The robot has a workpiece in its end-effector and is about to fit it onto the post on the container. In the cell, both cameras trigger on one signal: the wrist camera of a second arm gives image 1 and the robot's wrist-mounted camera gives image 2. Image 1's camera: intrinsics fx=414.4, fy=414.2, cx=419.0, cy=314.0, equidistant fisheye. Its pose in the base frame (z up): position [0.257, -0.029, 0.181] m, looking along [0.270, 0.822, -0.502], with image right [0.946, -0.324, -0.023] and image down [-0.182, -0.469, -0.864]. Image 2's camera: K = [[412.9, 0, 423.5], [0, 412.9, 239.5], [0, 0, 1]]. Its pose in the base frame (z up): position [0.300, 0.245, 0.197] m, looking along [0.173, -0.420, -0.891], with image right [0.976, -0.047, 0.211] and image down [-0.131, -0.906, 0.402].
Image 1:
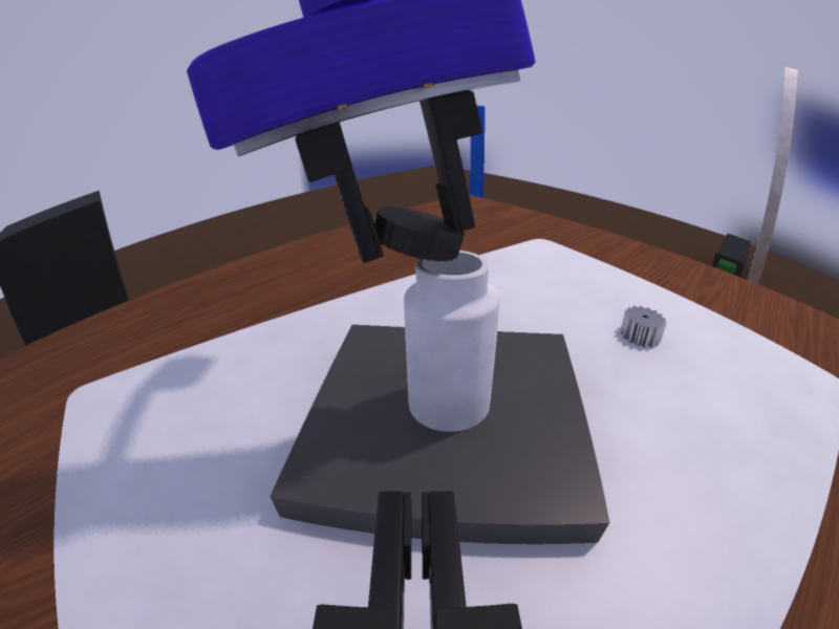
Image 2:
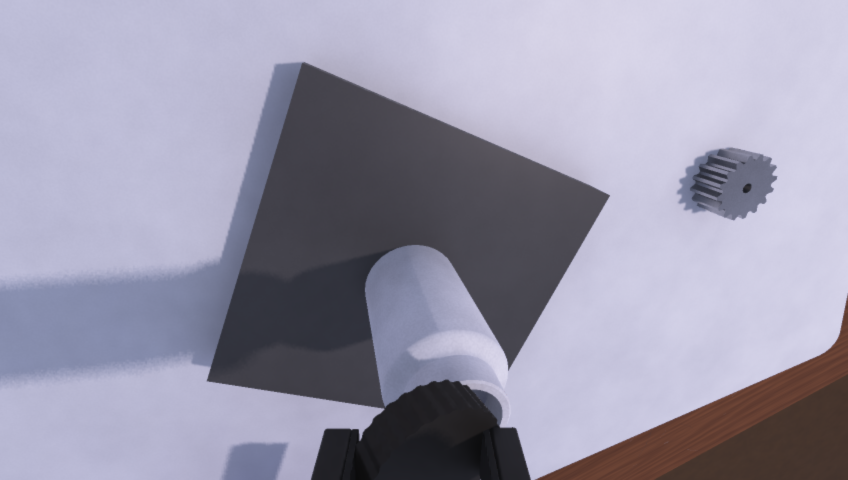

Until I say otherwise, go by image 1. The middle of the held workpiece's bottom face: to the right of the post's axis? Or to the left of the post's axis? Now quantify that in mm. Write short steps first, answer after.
Leading end at (415,243), post at (452,262)
Gap along the axis ≈ 8.9 mm
Pushed straight on, it lands at (415,261)
Its miss has a component of 36.4 px left
Scale that way ≈ 2.14 px/mm
Offset = 36.4 / 2.14 = 17.0 mm
So: Left, 17.0 mm
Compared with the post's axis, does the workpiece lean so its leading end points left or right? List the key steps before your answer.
Leading end at (415,243)
10 mm back along its center line: (420,223)
If it were straight, that would be at (414,222)
The difference has a component of 6.1 px right
At about 2.2 px/mm, that's 6.1 / 2.2 = 2.8 mm
Its rear end leans asin(2.8 / 10) = 16° that way, so its leading end points left
So: Left
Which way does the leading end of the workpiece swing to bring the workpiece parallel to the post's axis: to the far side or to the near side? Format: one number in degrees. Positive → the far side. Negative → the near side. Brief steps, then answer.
If it were straight, the workpiece would be seen about 70° from end-on
It's seen about 74° from end-on
Its rear end leans 74 - 70 = 4° to the far side, so its leading end points to the near side
So: +4
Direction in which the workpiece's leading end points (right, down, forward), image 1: [-0.26, 0.86, 0.43]
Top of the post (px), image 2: (461,423)
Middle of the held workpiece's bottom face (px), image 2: (419,439)
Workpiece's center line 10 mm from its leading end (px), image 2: (436,467)
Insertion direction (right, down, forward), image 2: [-0.21, -0.40, 0.89]
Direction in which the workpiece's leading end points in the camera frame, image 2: [-0.48, -0.38, 0.79]
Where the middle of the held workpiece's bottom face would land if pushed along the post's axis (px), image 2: (413,414)
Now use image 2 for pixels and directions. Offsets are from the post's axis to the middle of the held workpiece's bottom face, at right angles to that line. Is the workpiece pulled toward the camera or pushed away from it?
pulled
